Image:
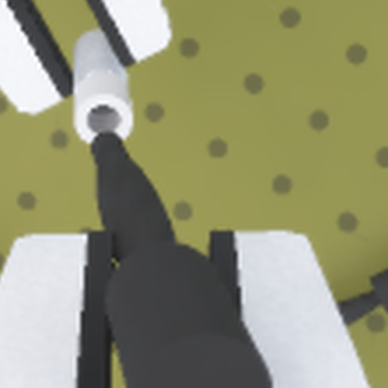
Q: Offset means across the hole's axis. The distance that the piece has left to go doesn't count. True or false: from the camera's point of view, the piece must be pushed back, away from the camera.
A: True
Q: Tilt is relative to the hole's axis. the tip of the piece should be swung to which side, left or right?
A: right
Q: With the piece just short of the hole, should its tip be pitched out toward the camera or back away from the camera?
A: Out toward the camera
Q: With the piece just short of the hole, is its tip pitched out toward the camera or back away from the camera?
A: Back away from the camera
